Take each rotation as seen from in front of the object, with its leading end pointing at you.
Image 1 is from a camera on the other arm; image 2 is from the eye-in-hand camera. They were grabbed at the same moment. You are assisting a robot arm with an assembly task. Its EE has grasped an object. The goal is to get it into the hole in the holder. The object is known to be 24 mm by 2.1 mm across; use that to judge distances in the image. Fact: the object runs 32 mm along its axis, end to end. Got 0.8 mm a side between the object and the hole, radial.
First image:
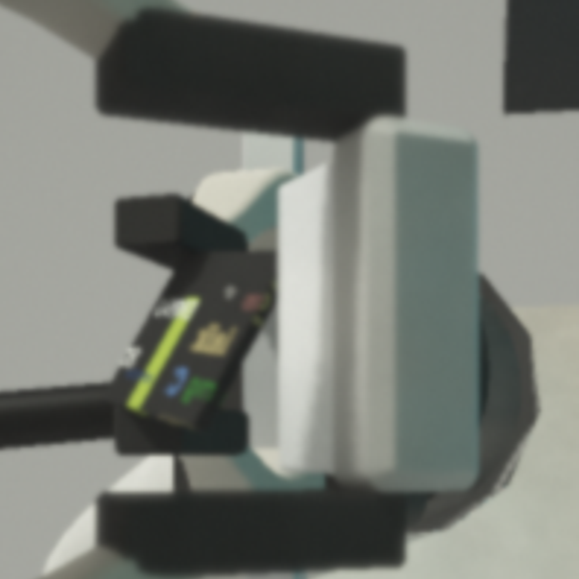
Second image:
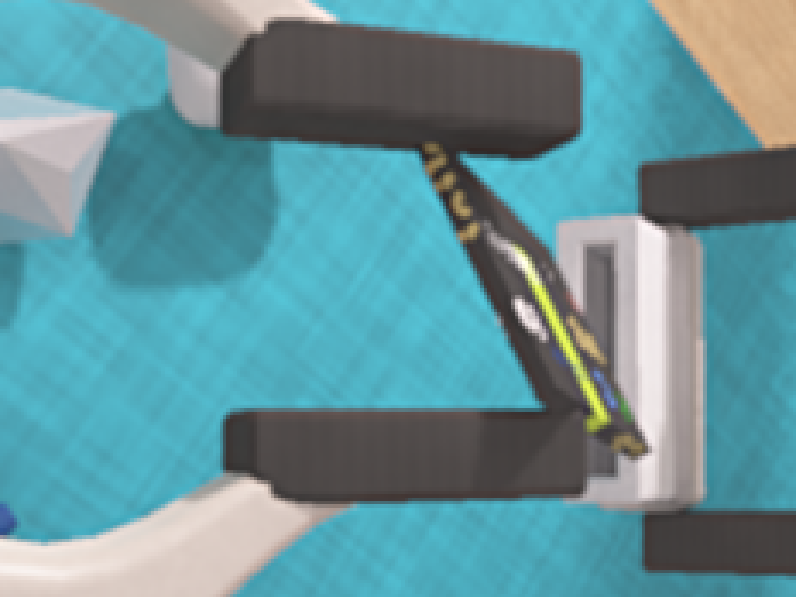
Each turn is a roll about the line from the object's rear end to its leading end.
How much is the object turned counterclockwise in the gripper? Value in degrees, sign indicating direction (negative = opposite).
-28
